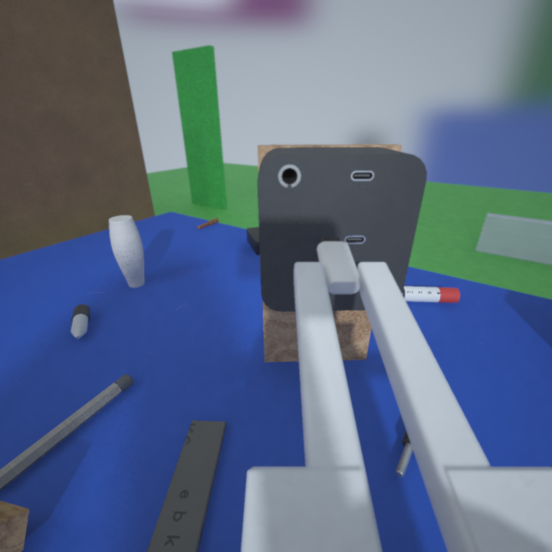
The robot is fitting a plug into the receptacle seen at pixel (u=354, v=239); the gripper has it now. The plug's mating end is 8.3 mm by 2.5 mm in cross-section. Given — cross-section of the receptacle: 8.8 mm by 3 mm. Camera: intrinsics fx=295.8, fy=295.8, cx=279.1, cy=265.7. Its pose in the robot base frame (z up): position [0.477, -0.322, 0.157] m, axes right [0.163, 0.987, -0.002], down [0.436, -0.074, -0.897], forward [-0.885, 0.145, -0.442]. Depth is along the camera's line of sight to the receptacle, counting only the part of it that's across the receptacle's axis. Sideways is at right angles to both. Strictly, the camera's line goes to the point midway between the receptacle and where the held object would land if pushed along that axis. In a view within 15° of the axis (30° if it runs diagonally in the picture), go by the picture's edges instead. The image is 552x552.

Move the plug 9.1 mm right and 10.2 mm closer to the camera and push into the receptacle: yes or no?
No. That move goes the wrong way. Tilt the plug's rear end 6.4 degrees right and 6.6 degrees closer to the camera, pivoting on its tip. Move the plug 9.1 mm right and 10.2 mm farther from the camera. Then push it straight in.
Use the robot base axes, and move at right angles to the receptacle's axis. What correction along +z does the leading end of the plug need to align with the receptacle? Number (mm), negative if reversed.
-3.4
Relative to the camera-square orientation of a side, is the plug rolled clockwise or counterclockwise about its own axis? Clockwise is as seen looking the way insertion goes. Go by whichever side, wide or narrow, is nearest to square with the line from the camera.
Clockwise
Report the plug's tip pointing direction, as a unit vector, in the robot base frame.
[-0.97, 0.16, 0.16]
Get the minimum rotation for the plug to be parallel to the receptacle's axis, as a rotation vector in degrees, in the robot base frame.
[-1, -9, 2]
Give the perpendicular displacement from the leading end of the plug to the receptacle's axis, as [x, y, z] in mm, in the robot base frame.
[1.8, 13.1, -3.4]
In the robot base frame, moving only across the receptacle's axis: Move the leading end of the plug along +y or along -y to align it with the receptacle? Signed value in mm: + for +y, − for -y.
13.1
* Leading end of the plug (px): [330, 239]
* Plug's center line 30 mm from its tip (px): [342, 282]
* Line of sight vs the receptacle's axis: 26.3 degrees
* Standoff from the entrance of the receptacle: 7.8 mm
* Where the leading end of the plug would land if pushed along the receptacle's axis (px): [327, 233]
